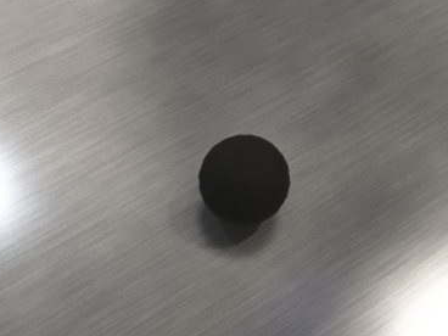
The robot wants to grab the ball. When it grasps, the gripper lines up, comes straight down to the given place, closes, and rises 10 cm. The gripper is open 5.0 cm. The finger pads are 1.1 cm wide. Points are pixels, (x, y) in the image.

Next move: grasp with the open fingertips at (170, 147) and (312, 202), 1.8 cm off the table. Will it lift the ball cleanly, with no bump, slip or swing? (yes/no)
yes
